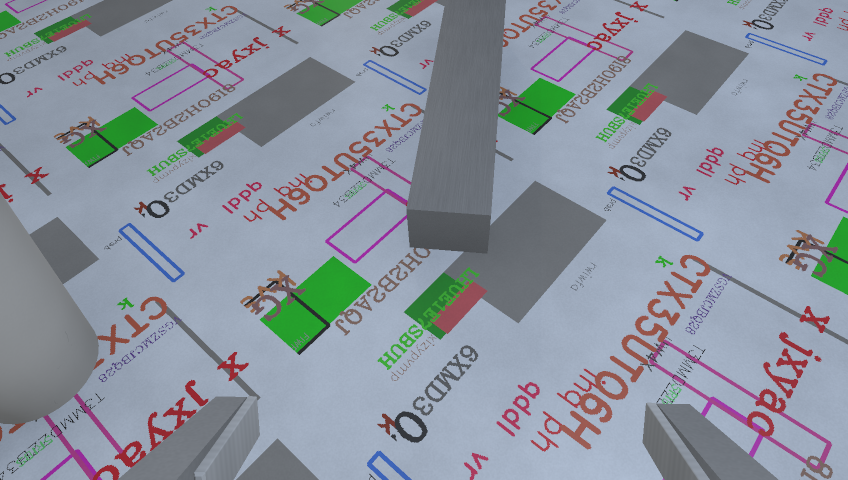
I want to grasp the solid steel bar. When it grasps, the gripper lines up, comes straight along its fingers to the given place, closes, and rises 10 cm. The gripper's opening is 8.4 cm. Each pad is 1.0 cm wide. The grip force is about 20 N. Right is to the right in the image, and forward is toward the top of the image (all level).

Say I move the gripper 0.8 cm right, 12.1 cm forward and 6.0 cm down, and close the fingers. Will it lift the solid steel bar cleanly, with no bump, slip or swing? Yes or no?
No
